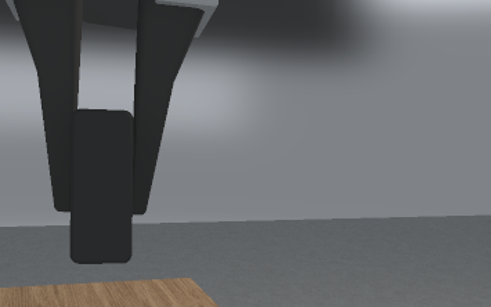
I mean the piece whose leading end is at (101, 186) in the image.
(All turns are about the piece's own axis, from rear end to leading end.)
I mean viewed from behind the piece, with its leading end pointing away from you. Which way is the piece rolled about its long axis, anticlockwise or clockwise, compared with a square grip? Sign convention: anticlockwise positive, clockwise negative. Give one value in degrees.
-2
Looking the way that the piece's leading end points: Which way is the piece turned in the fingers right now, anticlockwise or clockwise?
clockwise
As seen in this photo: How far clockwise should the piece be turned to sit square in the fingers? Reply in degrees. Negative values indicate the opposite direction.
2
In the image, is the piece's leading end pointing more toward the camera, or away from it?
toward
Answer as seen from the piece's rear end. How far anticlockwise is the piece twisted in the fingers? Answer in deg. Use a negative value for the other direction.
-2
